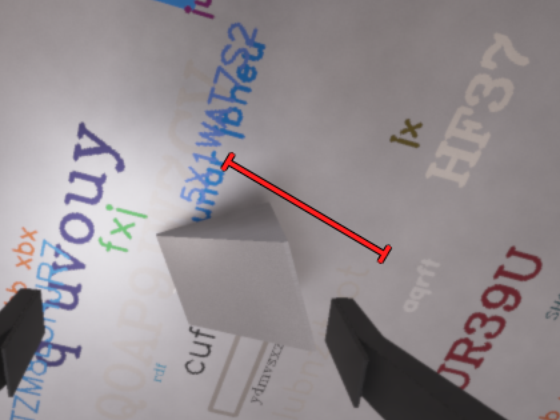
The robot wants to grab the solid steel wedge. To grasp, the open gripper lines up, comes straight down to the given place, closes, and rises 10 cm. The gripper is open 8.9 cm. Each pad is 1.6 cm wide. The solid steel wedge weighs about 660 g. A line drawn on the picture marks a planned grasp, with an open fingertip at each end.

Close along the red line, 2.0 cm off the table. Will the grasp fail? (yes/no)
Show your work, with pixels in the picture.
Open fingertips: (227, 161) and (384, 254)
Way in: clear.
Between the pads: nothing. They close 0.3 cm to the side of it.
Answer: yes
